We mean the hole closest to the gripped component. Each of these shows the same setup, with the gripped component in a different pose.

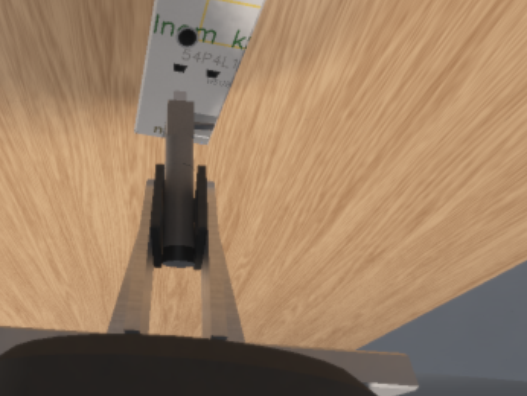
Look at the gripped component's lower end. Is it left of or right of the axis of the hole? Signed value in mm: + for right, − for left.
0.4

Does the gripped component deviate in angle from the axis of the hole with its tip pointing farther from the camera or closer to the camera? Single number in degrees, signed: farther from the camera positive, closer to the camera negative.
-11

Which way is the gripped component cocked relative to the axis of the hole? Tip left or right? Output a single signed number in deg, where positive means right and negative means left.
-2
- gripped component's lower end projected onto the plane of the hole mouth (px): (181, 60)

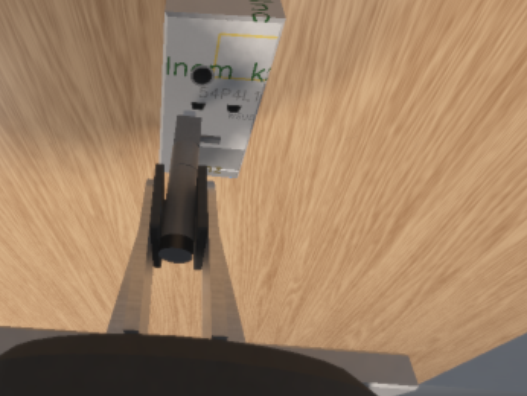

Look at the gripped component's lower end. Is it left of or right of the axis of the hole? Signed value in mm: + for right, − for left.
-3.1

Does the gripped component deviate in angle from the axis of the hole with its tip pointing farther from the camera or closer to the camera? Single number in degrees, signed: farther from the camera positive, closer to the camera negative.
2

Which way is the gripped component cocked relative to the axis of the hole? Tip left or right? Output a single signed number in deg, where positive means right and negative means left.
2
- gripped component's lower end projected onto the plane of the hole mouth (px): (189, 108)

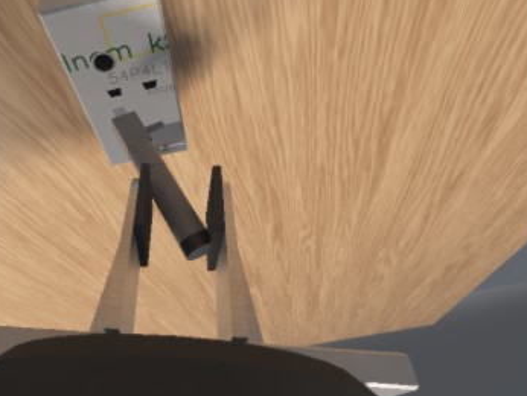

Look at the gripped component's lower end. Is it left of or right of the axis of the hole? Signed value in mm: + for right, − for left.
0.6

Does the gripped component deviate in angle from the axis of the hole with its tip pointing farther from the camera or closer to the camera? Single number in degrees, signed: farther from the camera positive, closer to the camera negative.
-1

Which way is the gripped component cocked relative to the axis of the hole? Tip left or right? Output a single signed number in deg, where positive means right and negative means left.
-20
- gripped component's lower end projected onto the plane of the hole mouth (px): (116, 97)

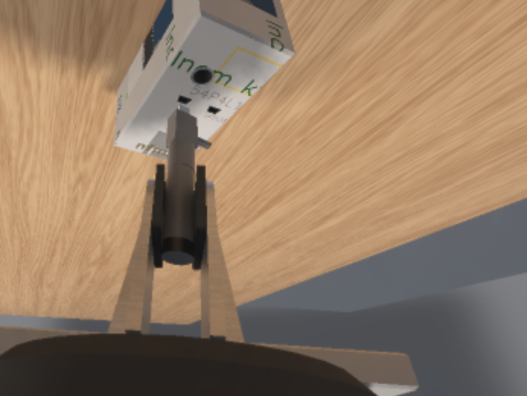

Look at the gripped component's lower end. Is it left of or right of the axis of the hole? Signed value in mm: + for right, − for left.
-0.5

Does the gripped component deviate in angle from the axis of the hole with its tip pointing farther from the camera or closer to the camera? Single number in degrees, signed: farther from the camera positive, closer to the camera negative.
8

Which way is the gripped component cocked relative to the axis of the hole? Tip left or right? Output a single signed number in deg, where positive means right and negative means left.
3
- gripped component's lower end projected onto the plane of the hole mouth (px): (182, 97)

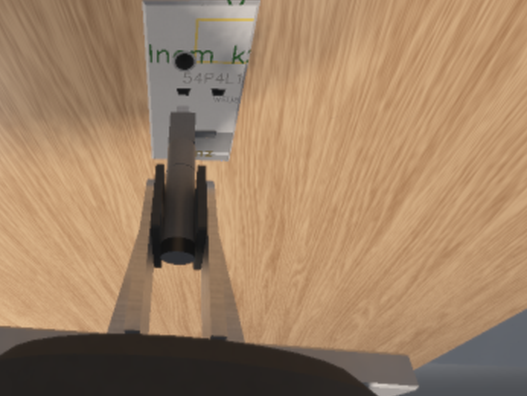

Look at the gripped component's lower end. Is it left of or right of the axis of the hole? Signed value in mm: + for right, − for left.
0.0

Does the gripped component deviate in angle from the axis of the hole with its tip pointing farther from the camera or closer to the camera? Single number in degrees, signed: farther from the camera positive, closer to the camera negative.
0

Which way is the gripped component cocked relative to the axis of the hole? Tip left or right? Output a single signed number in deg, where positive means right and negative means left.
0
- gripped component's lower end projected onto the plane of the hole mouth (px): (183, 91)
